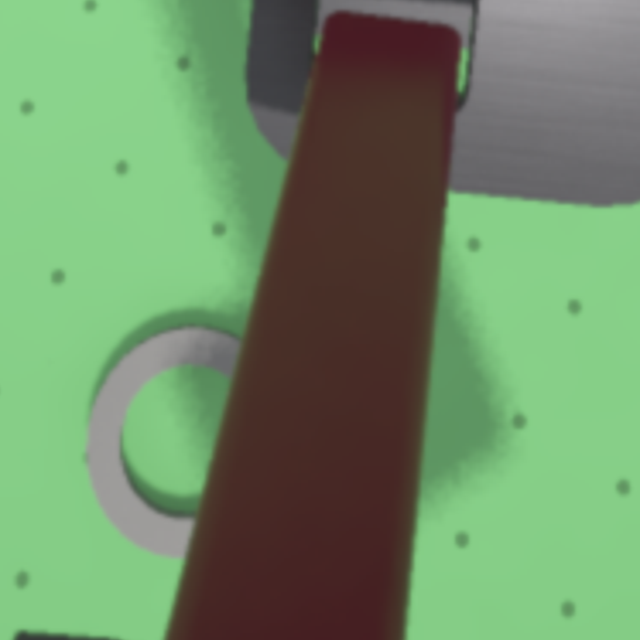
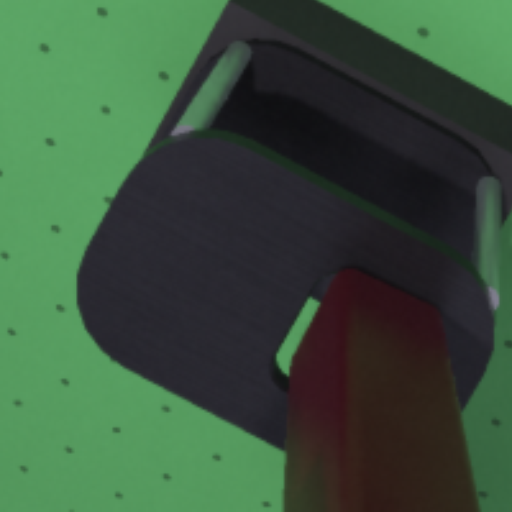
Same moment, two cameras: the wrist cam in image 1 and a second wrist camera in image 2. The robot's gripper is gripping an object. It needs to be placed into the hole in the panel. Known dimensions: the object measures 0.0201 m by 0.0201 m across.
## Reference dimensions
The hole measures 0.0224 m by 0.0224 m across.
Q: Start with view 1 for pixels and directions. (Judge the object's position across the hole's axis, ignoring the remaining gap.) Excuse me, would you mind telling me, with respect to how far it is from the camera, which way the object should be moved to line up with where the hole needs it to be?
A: Nearer the camera
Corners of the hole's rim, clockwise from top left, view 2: [327, 266], [444, 329], [380, 438], [263, 377]
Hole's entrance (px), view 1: [393, 37]
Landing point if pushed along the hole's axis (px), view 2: [368, 331]
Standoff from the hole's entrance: 3.5 mm

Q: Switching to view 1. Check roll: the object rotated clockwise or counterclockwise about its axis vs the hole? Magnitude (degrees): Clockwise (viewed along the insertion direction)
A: 1 degree counterclockwise
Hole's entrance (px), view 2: [354, 353]

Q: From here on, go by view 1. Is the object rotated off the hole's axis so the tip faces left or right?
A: Right

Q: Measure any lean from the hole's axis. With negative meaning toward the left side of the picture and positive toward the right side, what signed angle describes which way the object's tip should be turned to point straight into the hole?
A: -6°
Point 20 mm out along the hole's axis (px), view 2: [338, 426]
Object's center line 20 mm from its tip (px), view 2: [370, 405]
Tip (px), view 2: [366, 343]
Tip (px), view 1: [388, 78]

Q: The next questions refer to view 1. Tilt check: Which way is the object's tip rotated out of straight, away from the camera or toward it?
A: The tip is rotated 8° toward the camera.
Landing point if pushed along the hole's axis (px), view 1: [388, 67]
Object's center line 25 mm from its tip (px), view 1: [368, 195]
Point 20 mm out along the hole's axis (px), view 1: [394, 105]

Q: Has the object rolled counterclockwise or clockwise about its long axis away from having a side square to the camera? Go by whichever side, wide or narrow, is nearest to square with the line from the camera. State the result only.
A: Counterclockwise
